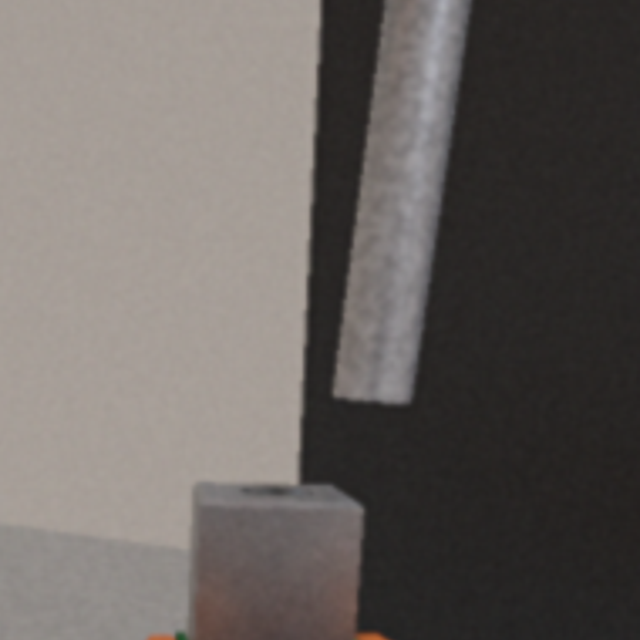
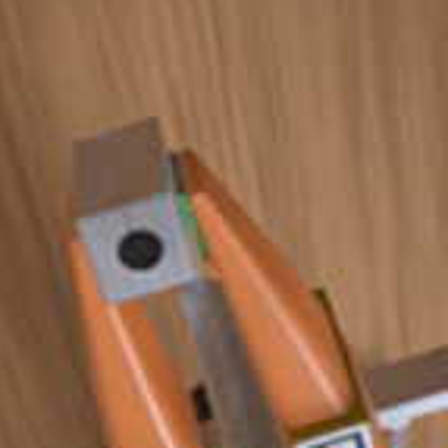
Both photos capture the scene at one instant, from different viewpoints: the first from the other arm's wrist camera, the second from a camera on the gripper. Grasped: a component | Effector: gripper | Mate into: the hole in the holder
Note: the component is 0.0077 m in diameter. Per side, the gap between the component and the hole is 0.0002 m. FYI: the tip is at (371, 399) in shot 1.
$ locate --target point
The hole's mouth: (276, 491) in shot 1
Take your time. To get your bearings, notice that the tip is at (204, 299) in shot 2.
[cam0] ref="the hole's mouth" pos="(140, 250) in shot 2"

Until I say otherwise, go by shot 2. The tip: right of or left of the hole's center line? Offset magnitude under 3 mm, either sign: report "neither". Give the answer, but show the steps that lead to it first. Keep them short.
Tip at (204, 299), hole at (140, 250)
Gap along the axis ≈ 10.3 mm
Pushed straight in, it lands at (198, 266)
Its miss has a component of 54.5 px right
Scale that way ≈ 5.99 px/mm
Offset = 54.5 / 5.99 = 9.1 mm
Answer: right
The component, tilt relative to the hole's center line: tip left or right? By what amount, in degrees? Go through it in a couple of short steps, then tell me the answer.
Tip at (204, 299)
30 mm back along its center line: (243, 414)
If it were straight, that would be at (228, 415)
The difference has a component of 15.6 px right
At about 7.36 px/mm, that's 15.6 / 7.36 = 2.1 mm
Its rear end leans asin(2.1 / 30) = 4° that way, so its tip points left
Answer: 4 deg left
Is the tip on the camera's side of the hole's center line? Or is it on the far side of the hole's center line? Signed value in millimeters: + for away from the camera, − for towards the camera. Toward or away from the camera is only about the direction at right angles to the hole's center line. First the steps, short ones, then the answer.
Shot 2: tip at (204, 299), hole at (140, 250)
Shot 1: tip at (371, 399), hole at (276, 491)
Let g be the gap along the axis, d the offset away from shot 2's camera, and s the offset to the right in shot 2
s ≈ 9.1 mm
In shot 2 it looks 8.8 mm out along the axis: 0.49 g + 0.87 d - 0.05 s = 8.8
In shot 1 it looks 9.7 mm out along the axis: 0.99 g - 0.11 d = 9.7
Solving: g = 10.3 mm, d = 4.8 mm
Answer: 4.8
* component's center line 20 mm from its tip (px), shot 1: (400, 194)
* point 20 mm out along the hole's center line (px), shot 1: (286, 304)
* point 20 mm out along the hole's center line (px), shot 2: (148, 315)
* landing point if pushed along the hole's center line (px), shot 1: (364, 500)
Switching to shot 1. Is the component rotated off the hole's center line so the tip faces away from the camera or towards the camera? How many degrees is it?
0 deg
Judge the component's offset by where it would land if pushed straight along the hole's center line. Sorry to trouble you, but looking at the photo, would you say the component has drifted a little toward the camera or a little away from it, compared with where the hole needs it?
toward
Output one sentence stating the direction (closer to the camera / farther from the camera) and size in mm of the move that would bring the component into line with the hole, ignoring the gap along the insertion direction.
Move it 4.6 mm farther from the camera.
